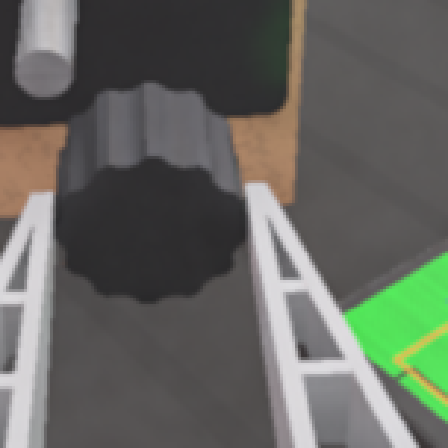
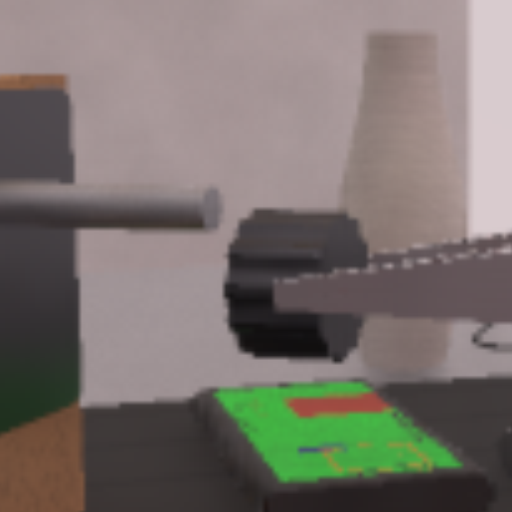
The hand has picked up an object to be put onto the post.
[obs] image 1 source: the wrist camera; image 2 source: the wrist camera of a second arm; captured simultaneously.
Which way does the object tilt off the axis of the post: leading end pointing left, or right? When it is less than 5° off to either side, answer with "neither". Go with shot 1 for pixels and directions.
neither

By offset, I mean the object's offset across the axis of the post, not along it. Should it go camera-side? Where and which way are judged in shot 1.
Yes.
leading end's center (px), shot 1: (147, 158)
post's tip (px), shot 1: (43, 73)
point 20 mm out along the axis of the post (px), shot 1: (36, 160)
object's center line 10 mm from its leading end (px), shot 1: (149, 201)
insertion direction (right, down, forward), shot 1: [-0.02, -0.65, 0.76]
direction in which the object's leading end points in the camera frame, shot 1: [-0.02, -0.65, 0.76]
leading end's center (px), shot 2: (255, 283)
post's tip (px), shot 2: (212, 208)
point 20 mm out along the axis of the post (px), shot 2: (322, 211)
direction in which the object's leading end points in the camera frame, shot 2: [-0.95, -0.03, 0.31]
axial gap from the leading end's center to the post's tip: 1.3 mm
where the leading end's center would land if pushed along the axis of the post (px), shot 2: (248, 282)
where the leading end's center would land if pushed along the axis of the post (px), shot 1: (147, 153)

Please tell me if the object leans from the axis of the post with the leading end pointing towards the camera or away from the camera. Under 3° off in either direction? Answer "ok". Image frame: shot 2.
ok
